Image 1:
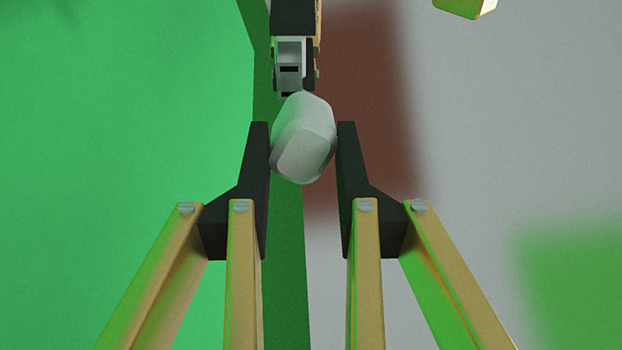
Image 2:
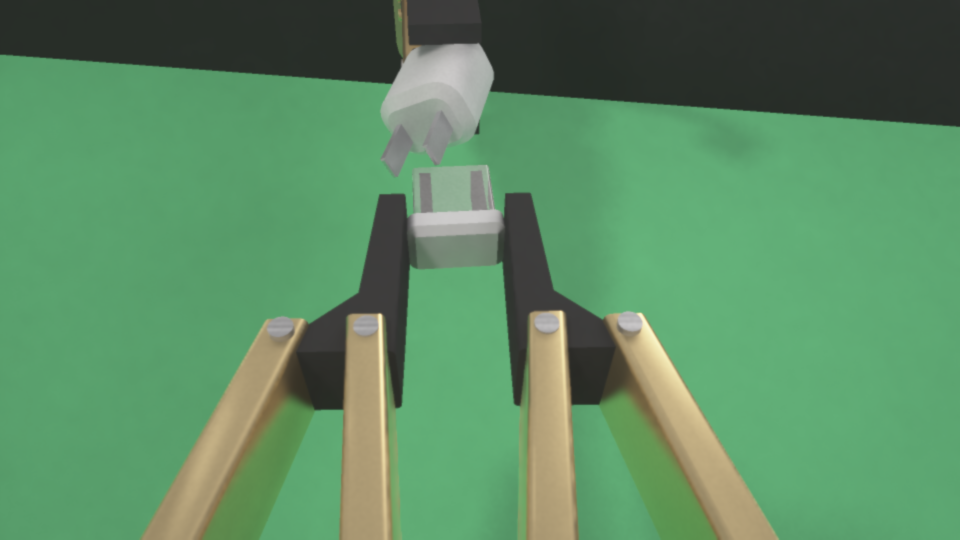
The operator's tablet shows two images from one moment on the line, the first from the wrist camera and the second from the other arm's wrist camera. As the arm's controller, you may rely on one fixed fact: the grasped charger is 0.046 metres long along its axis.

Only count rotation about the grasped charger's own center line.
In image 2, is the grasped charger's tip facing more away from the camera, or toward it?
Toward

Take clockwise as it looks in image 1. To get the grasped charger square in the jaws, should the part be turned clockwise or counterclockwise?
Counterclockwise

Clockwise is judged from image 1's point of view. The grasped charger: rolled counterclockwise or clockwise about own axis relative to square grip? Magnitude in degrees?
28° clockwise
